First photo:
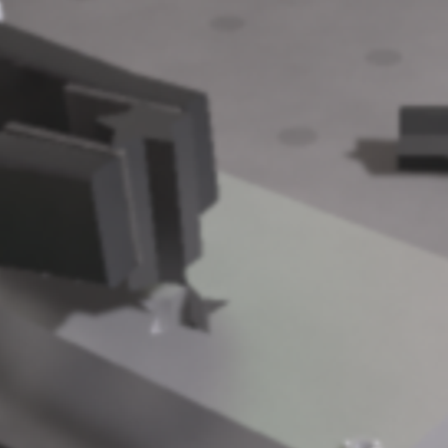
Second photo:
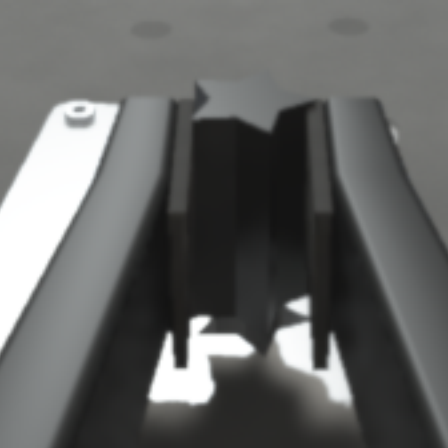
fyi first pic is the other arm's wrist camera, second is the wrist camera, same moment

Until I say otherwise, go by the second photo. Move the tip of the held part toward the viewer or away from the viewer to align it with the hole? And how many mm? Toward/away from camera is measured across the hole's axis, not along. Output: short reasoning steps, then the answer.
The second photo: tip at (246, 295), hole at (251, 314)
The first photo: tip at (158, 267), hole at (184, 310)
Let g be the gap along the axis, d the offset away from the second photo's camera, and s the offset to the right in the second photo
s ≈ -0.7 mm
In the second photo it looks 2.5 mm out along the axis: 0.8 g + 0.59 d = 2.5
In the first photo it looks 8.2 mm out along the axis: 0.82 g - 0.35 d - 0.45 s = 8.2
Solving: g = 7.2 mm, d = -5.6 mm
=> 5.6 mm away
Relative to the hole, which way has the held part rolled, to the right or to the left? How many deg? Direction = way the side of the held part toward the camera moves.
7° right
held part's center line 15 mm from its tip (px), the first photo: (150, 197)
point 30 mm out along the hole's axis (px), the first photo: (170, 168)
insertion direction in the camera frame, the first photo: [0.01, 0.76, 0.65]
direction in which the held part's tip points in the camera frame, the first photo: [0.01, 0.76, 0.65]
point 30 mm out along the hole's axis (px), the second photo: (253, 125)
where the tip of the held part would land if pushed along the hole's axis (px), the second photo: (246, 340)
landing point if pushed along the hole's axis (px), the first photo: (161, 300)
